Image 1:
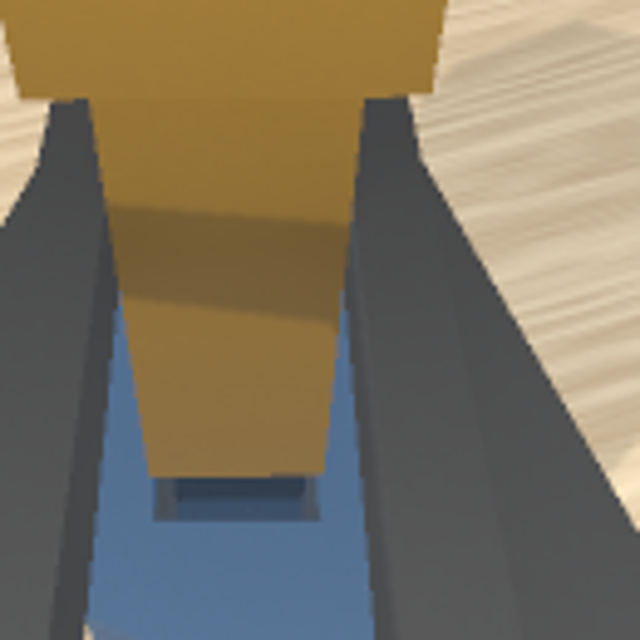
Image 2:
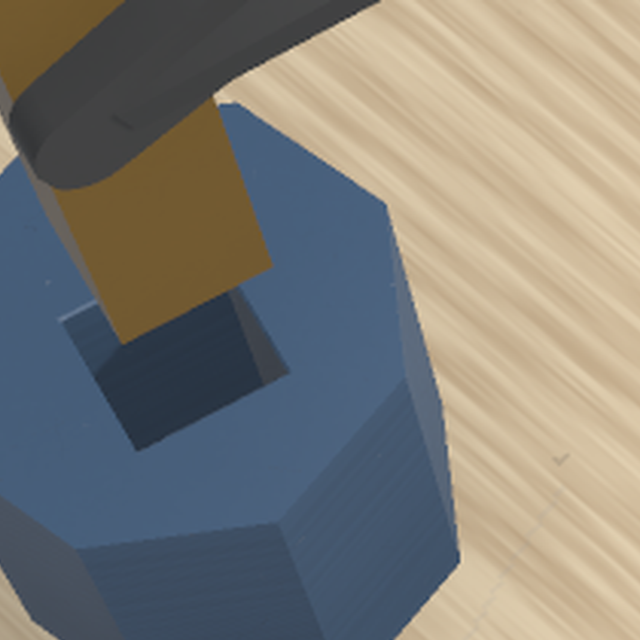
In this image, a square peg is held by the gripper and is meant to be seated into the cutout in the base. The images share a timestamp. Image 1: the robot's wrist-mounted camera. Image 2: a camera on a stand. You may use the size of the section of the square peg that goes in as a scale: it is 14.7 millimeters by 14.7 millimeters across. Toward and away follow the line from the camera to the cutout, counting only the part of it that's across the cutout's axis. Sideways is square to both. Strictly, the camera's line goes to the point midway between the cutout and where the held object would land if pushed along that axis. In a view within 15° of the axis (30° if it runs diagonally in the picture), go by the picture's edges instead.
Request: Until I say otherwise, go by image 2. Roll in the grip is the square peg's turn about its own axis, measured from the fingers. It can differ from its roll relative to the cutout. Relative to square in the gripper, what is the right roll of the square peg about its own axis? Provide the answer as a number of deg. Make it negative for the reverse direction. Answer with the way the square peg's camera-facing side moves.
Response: 0.0
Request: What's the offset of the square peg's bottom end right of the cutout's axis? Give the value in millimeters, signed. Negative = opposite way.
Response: 2.4
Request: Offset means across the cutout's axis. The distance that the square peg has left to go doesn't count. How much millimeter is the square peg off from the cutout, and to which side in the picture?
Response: 2.4 mm to the right
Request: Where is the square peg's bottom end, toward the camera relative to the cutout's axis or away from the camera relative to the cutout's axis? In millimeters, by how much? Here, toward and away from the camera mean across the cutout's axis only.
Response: 0.3 mm away
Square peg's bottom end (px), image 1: [236, 395]
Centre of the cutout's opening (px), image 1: [237, 440]
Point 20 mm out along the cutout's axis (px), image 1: [235, 352]
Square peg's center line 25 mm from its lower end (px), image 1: [232, 257]
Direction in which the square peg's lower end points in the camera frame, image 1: [0.00, 0.57, 0.82]
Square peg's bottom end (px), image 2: [159, 241]
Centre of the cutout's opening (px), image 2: [173, 346]
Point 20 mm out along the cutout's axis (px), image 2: [126, 234]
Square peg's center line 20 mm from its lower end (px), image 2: [109, 117]
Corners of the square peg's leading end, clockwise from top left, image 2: [46, 216], [196, 140], [273, 266], [122, 344]
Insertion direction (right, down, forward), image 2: [0.01, 0.32, 0.95]
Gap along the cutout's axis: 16.6 mm
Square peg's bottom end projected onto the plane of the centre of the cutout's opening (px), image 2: [197, 333]
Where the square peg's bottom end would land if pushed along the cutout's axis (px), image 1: [237, 464]
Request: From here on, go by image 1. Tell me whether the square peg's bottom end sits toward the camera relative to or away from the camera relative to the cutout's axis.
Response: Toward
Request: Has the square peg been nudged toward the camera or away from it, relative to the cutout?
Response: Toward it
